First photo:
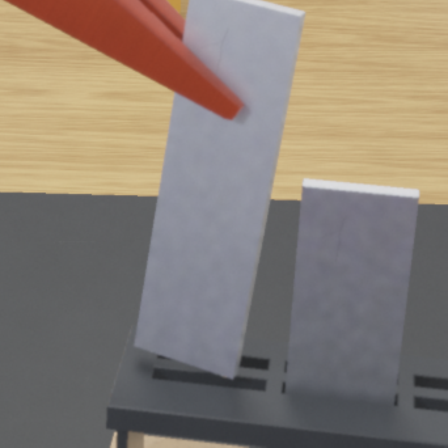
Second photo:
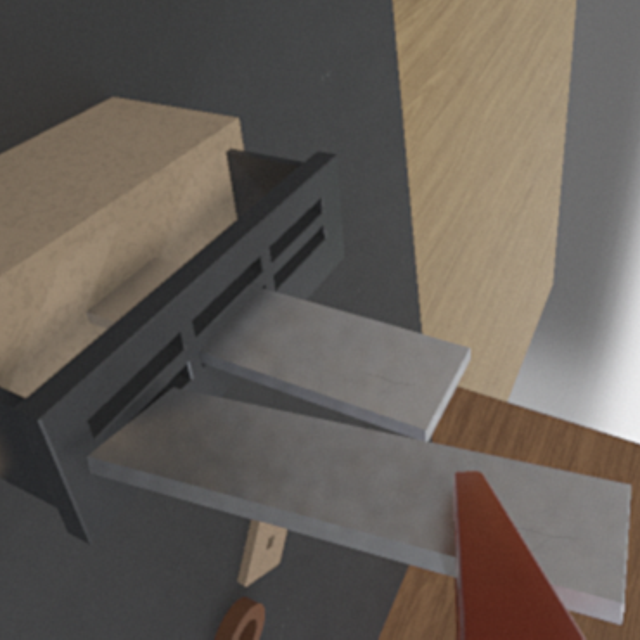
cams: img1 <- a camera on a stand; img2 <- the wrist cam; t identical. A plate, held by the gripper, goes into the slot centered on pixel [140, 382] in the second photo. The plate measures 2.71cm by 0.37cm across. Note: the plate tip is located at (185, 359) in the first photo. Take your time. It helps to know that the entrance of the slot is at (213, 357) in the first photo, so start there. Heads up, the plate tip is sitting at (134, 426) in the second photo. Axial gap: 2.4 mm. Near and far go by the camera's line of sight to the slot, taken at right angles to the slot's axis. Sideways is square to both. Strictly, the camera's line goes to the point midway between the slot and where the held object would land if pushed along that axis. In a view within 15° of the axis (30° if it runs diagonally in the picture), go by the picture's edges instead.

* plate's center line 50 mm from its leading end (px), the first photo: (216, 181)
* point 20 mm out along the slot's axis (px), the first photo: (217, 291)
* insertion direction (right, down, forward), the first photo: [-0.04, 0.90, 0.43]
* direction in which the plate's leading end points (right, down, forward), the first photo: [-0.15, 0.92, 0.37]
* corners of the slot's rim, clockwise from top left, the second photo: (88, 420), (181, 332), (185, 349), (94, 439)
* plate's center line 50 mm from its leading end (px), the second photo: (354, 480)
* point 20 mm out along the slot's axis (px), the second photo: (216, 411)
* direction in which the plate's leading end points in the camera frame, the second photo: [-0.92, -0.09, 0.38]
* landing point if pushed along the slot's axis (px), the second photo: (125, 423)
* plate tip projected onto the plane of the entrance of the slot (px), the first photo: (185, 367)
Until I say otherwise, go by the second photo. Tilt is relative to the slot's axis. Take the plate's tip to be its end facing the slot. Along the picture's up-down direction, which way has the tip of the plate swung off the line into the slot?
Downward
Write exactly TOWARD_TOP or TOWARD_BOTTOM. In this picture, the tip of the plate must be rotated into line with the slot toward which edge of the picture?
TOWARD_TOP
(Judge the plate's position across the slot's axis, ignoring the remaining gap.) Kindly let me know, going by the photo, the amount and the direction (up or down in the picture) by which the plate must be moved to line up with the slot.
Up, 9 mm
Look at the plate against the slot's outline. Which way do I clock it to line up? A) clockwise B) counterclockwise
B
